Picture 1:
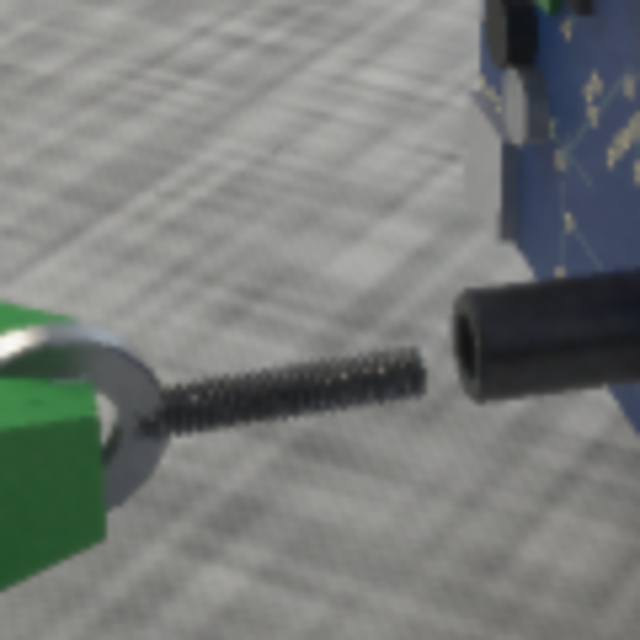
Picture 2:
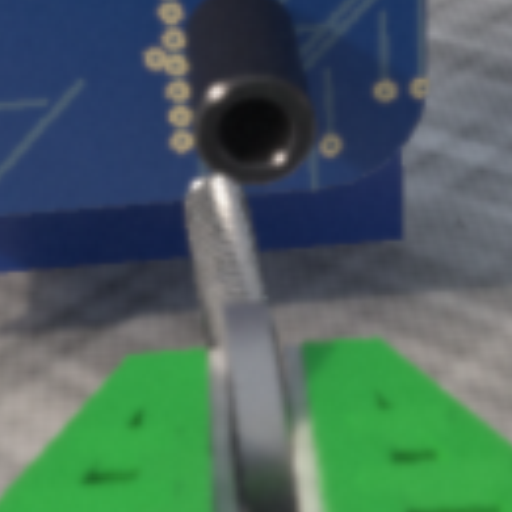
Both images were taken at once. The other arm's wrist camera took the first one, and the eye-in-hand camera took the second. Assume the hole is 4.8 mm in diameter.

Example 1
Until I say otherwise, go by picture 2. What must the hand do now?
Move the gripped eye bolt 3 mm to the right and 3 mm nearer to the camera. Then push it straight in.
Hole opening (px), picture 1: [466, 347]
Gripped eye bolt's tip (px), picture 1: [419, 371]
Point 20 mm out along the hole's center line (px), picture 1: [178, 384]
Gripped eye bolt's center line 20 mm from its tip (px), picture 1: [138, 415]
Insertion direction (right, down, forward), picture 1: [0.96, -0.13, 0.26]
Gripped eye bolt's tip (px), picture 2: [215, 200]
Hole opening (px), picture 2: [255, 133]
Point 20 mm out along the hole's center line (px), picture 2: [282, 303]
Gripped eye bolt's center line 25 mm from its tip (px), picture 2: [258, 446]
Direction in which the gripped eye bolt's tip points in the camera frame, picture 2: [-0.08, -0.43, 0.90]
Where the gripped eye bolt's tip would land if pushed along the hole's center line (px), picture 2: [213, 181]
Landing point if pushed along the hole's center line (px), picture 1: [453, 366]

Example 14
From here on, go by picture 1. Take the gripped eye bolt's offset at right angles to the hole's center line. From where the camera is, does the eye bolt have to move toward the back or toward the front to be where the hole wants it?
front

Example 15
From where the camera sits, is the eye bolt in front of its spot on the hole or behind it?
behind
